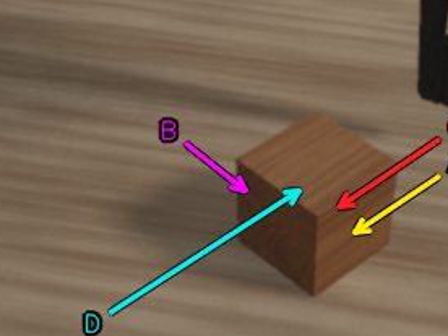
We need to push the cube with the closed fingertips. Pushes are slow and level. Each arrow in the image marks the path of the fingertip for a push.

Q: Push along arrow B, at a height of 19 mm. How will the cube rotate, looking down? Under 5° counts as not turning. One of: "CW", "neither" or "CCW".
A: CCW
